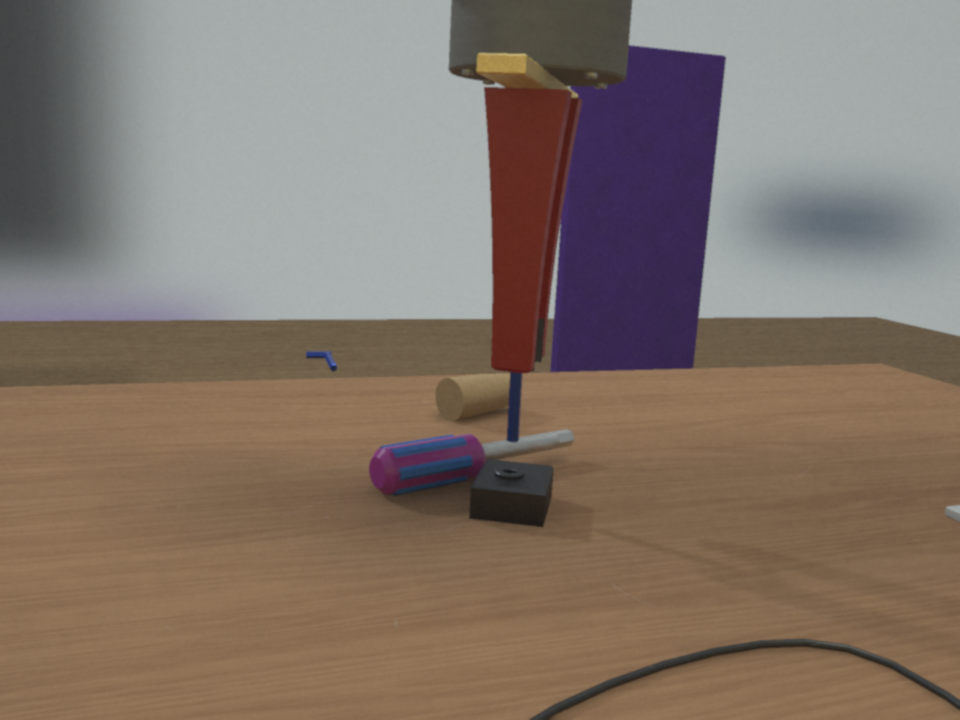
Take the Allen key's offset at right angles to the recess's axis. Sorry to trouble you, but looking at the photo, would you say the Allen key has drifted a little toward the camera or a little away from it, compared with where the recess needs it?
away
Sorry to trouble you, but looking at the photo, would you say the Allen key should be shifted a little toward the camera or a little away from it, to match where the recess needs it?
toward
